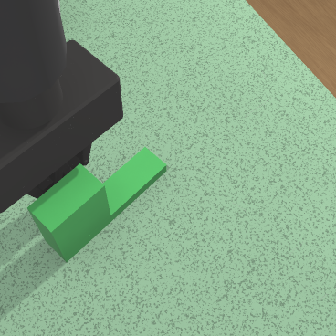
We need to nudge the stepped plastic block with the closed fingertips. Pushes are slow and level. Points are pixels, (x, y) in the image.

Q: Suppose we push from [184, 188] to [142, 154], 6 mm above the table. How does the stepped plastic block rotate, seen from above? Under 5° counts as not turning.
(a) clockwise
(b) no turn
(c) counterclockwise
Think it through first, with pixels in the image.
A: In the image, it goes mostly left.
The center of mass is at [84, 208]. Projected to the push's height, it's at [87, 219].
The push's line passes above the center of mass.
Pushing left, above the center of mass, turns it counterclockwise.
Answer: c
